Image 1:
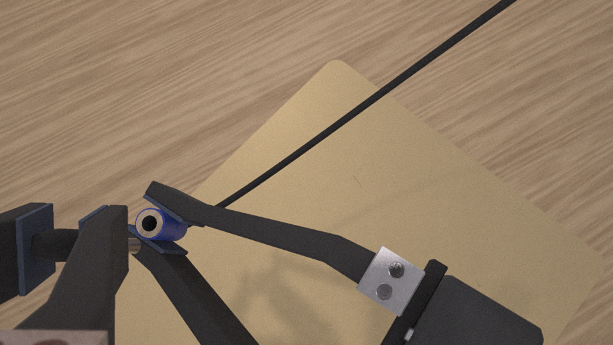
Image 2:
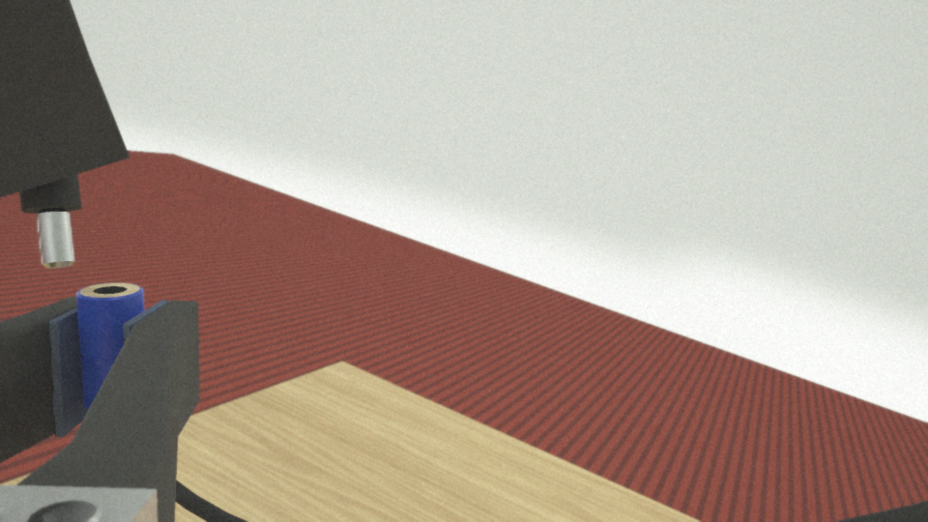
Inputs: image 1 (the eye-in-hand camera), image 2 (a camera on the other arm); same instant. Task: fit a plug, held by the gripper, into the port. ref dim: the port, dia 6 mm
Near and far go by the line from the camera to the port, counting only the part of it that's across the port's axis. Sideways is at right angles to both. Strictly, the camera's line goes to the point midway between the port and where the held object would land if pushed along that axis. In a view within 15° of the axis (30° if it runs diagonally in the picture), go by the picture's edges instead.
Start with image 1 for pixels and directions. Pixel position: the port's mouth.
(149, 223)

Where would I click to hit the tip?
(136, 245)

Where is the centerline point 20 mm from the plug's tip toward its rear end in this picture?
(90, 245)

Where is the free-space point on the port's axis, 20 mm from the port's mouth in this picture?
(122, 219)

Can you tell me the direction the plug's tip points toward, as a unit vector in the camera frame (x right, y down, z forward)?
[0.42, 0.14, 0.90]

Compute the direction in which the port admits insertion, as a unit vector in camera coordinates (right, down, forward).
[0.13, 0.17, 0.98]

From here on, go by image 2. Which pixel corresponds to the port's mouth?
(110, 290)

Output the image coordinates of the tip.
(58, 267)

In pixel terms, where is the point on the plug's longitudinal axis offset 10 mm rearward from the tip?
(52, 214)

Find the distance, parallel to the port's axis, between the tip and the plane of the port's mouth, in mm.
5 mm

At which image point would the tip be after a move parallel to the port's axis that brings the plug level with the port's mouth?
(60, 292)

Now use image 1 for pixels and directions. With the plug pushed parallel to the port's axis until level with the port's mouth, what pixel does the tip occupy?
(142, 246)

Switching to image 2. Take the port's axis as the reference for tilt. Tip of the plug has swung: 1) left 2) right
2

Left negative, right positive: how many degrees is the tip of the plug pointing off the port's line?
2.4°

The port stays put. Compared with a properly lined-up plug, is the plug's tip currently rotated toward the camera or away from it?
The tip is rotated 17.1° toward the camera.

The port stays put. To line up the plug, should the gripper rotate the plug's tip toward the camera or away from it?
Rotate the tip 17.1° away from the camera.

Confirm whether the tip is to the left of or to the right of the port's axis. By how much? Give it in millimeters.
left, 8 mm

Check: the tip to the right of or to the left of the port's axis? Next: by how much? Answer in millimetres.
left, 8 mm

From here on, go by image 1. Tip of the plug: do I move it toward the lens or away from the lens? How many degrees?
Away from the lens, 17.1°

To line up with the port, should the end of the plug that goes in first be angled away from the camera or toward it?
away
